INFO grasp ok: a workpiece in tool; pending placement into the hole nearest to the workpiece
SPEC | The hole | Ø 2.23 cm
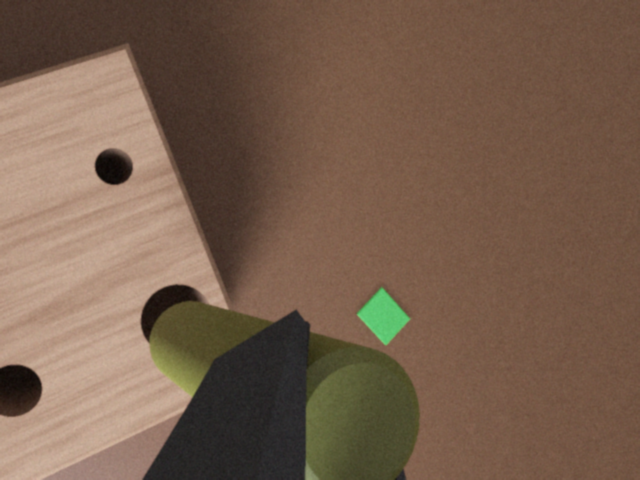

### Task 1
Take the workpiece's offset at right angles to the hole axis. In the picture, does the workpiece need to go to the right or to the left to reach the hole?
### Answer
It needs to go to the right.

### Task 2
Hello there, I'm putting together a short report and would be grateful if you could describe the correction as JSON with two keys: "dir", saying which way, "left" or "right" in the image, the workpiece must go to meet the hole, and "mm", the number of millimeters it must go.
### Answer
{"dir": "right", "mm": 1.5}

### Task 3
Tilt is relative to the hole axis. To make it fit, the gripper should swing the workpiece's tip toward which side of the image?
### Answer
Right

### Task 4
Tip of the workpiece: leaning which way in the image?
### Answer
Left

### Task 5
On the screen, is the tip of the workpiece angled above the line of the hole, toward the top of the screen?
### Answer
No
